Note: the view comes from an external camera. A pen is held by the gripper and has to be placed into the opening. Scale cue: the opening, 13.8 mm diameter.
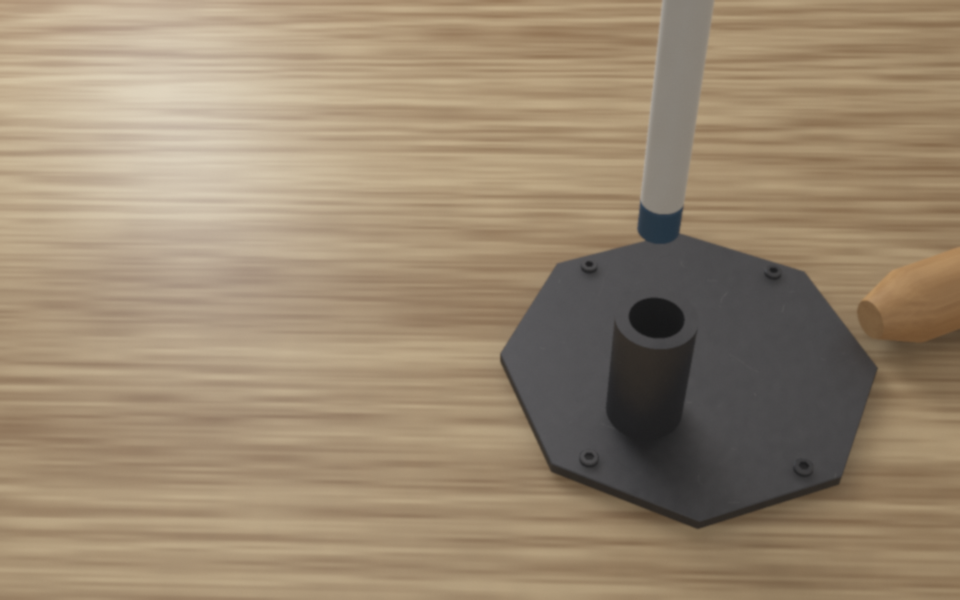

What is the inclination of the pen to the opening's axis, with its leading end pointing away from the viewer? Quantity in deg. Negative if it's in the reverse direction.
1
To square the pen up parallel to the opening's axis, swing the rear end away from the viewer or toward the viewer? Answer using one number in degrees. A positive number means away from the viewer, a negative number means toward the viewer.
1
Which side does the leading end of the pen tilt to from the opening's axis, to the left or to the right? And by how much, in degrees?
0 deg
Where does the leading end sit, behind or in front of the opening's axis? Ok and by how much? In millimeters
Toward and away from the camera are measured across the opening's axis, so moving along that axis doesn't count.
Behind, 4.3 mm
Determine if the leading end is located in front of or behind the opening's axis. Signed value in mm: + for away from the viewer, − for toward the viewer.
4.3
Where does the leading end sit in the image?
(658,232)
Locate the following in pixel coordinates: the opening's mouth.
(656,317)
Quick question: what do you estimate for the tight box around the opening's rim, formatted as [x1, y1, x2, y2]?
[628, 297, 684, 338]
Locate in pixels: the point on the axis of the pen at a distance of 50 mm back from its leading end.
(681,53)
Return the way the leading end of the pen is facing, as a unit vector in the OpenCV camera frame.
[0.02, 0.67, 0.74]
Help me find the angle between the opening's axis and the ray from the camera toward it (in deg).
43 deg
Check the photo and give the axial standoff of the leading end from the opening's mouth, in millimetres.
24.4 mm
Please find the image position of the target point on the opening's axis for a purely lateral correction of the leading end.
(666,246)
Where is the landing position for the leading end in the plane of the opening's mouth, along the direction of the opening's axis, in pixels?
(648,303)
